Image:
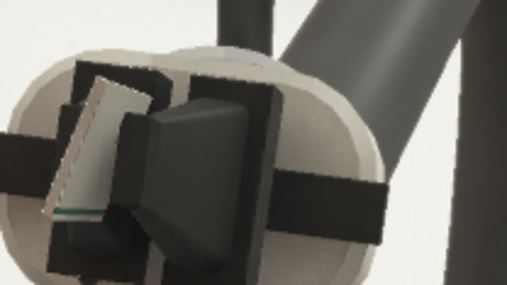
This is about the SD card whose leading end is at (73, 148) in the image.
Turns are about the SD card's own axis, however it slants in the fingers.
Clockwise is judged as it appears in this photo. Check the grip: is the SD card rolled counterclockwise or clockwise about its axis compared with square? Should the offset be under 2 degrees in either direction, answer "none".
clockwise
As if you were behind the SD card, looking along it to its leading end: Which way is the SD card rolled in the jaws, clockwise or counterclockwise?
counterclockwise
